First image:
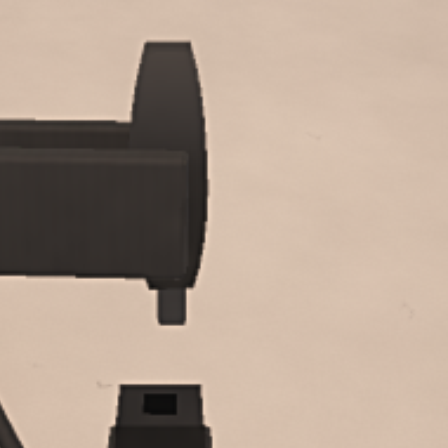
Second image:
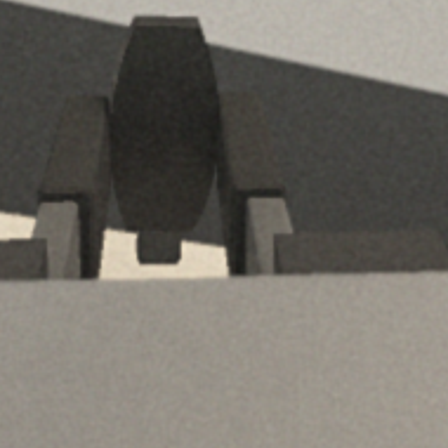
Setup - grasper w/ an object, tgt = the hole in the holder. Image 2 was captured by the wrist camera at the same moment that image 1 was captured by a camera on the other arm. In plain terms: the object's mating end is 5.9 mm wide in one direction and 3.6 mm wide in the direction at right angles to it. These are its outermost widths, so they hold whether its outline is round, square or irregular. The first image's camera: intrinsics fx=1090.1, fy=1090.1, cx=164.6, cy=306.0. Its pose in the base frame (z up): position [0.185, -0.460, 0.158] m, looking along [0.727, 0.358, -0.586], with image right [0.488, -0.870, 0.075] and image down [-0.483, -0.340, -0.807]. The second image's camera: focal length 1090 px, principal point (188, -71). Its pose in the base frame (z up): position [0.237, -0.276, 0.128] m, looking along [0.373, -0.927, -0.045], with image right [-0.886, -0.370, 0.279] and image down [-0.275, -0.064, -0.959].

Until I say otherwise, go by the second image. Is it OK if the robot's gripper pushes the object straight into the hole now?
Not yet. Swing the object's rear end 3° to the left, pivoting on its tip. Move the object 0.32 cm to the left and 0.17 cm nearer to the camera. Then guide it straight in.
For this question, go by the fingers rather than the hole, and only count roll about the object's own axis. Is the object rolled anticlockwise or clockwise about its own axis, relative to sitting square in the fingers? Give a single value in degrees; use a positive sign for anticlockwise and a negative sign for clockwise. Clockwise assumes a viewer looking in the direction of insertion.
3
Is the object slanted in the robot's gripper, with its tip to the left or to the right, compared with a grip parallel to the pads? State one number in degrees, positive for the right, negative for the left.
-3
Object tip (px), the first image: (172, 317)
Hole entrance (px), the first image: (160, 403)
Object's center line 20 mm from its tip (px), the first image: (169, 160)
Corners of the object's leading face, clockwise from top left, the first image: (160, 310), (184, 310), (184, 325), (160, 325)
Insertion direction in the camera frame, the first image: [0.00, 0.95, 0.32]
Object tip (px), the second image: (157, 260)
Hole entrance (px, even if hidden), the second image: (136, 358)
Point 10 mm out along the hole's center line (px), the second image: (134, 288)
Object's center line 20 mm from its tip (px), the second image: (163, 118)
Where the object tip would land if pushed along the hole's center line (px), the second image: (159, 350)
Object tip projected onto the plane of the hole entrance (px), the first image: (171, 414)
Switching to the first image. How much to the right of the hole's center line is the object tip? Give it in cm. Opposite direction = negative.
0.15
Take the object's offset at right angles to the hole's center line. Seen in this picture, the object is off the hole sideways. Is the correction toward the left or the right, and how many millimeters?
Toward the left, 1.5 mm
